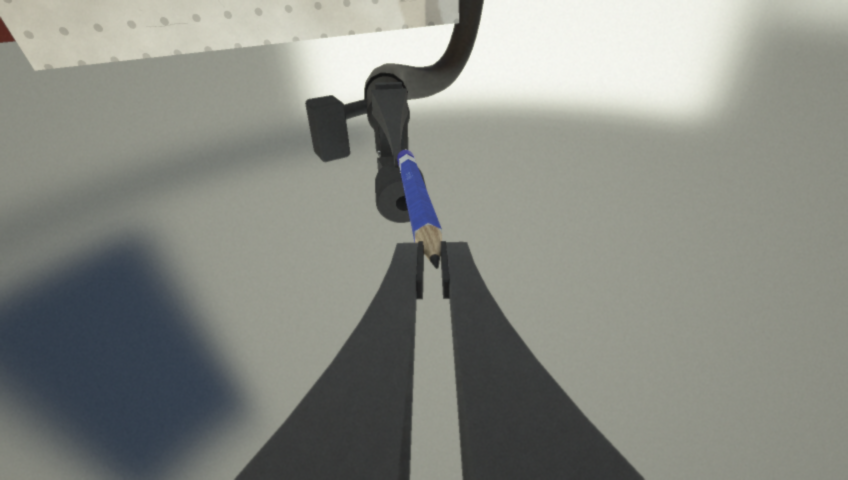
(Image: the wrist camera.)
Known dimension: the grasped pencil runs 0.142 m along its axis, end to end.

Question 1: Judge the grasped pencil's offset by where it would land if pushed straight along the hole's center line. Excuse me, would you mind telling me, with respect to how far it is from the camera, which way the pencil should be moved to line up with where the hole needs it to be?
Farther from the camera
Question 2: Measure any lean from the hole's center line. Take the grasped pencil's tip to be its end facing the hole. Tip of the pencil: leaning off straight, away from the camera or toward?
Away
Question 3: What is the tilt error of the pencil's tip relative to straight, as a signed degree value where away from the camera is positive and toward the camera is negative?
+14°
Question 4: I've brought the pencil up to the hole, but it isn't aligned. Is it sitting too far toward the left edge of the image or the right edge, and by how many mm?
The right edge, 5.3 mm
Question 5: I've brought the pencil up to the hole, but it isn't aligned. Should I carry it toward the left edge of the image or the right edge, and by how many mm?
The left edge, 5.3 mm
